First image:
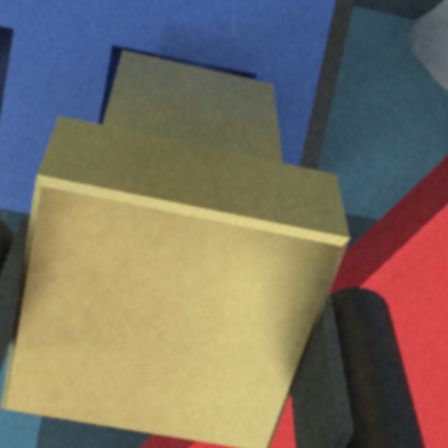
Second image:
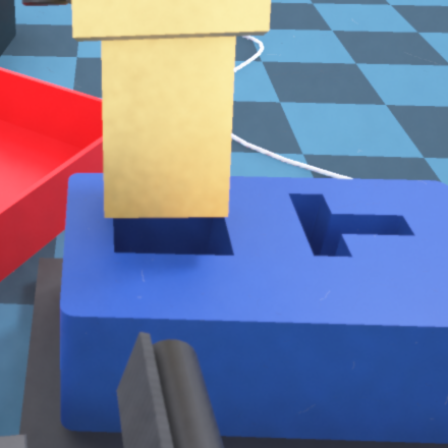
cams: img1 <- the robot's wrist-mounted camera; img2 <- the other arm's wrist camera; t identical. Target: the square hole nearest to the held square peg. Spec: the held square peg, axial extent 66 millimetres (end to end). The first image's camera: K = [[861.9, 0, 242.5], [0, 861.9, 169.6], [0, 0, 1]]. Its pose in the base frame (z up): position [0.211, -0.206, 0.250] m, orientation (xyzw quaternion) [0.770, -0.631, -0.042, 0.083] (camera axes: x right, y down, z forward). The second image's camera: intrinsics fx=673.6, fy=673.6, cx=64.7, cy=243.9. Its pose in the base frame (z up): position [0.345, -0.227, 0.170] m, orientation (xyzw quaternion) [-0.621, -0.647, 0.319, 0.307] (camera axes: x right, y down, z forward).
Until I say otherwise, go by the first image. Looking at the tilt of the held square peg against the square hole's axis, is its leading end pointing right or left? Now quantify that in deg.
1° right
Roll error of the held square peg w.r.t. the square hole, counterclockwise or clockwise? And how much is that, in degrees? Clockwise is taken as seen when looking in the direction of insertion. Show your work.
Across its leading end, its midline runs from (109,118) to (254,149)
Matched to the square hole, that would run from (108,120) to (254,146)
So it's rolled about 2° clockwise
Answer: 2° clockwise
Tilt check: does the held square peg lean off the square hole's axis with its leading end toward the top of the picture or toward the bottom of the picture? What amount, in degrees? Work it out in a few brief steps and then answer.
Leading end at (182,133)
50 mm back along its center line: (170,271)
If it were straight, that would be at (173,177)
The difference has a component of 98.1 px toward the bottom of the picture
At about 5.88 px/mm, that's 98.1 / 5.88 = 16.7 mm
Its tail end leans asin(16.7 / 50) = 20° that way, so its leading end points toward the top of the picture
Answer: 20° up
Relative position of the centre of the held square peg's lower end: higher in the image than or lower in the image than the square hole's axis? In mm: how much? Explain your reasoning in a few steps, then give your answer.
Leading end at (182,133), square hole at (171,131)
Gap along the axis ≈ 6.7 mm
Pushed straight in, it lands at (183,129)
Its miss has a component of 1.3 px toward the top of the picture
Scale that way ≈ 4.38 px/mm
Offset = 1.3 / 4.38 = 0.3 mm
Answer: 0.3 mm higher
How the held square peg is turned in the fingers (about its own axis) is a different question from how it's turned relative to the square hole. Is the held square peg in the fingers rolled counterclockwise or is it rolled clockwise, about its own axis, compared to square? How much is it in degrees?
0°
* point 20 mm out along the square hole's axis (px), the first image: (167,144)
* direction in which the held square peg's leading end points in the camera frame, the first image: [-0.02, -0.50, 0.87]
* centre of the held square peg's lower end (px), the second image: (162,201)
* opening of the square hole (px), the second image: (169,219)
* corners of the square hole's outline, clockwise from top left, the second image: (112,188), (217,190), (234,255), (113,252)
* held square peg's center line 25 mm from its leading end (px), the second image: (163,113)
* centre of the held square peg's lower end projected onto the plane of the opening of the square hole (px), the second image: (160,221)
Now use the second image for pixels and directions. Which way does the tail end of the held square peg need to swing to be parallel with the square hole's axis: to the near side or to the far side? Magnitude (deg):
19° to the near side
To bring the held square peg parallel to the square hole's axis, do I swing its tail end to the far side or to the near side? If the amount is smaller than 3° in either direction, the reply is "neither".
near side
